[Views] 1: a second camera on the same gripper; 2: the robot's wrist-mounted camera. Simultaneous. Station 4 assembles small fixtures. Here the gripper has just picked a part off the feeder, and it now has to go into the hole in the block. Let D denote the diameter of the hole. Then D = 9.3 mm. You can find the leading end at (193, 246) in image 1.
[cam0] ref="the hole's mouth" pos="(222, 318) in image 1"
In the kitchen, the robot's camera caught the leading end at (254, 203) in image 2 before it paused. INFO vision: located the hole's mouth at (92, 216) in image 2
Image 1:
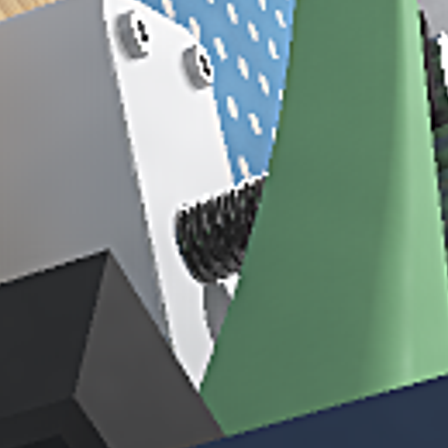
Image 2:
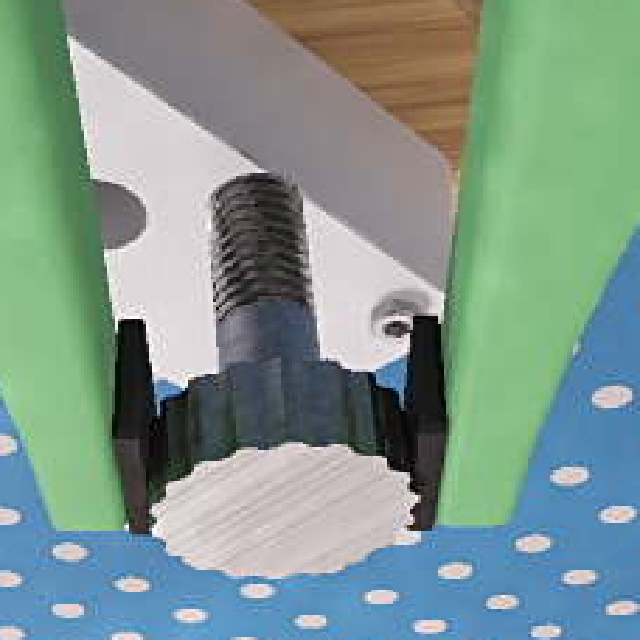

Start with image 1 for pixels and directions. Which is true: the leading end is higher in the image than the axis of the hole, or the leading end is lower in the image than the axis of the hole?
higher

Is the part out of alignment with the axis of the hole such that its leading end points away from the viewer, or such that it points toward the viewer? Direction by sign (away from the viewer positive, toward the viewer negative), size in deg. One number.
3

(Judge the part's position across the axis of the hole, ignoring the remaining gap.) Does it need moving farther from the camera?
Yes.

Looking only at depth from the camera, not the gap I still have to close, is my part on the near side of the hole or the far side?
It's on the near side.

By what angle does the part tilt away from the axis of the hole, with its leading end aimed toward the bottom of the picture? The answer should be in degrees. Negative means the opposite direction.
3

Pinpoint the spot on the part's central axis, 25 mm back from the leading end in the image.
(442, 151)

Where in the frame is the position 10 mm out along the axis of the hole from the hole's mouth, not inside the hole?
(313, 291)

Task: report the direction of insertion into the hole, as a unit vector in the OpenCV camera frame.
[-0.93, 0.32, 0.18]

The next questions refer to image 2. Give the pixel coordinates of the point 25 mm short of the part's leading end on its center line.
(279, 467)

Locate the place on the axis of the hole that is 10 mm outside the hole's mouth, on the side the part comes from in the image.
(86, 310)

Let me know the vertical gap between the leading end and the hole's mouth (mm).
3.7 mm

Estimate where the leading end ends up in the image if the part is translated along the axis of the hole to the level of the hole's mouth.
(254, 168)

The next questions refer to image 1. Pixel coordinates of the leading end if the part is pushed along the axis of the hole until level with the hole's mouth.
(156, 258)
